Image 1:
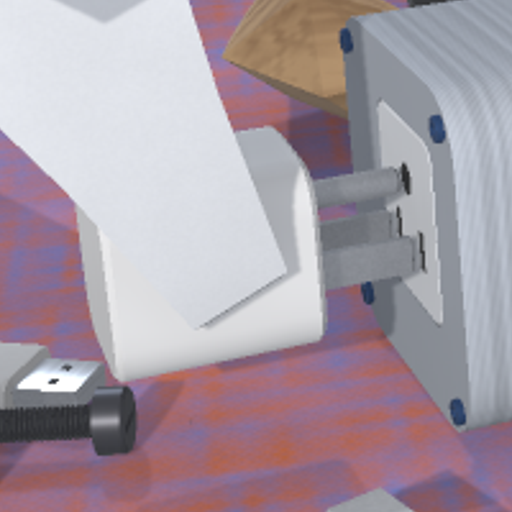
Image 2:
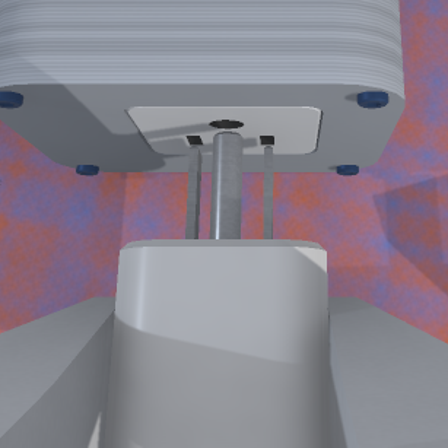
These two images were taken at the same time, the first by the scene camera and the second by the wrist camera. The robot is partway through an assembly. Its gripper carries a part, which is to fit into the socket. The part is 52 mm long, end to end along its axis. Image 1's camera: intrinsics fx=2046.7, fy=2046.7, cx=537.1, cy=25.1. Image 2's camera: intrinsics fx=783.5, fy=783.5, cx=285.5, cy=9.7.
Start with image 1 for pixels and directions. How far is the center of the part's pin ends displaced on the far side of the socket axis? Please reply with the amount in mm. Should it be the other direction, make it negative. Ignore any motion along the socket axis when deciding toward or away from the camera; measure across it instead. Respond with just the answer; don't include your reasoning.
0

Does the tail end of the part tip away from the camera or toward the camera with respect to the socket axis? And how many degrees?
0°
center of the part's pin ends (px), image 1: (399, 212)
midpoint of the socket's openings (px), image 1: (408, 210)
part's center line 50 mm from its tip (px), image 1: (104, 268)
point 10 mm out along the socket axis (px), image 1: (352, 221)
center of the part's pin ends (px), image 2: (230, 142)
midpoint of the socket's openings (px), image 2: (229, 133)
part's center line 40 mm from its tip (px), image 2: (223, 408)
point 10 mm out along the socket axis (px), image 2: (227, 193)
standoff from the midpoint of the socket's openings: 2 mm
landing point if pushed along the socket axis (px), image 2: (230, 133)
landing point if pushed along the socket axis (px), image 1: (409, 210)

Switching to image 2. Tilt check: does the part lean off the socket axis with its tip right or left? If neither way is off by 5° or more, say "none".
none
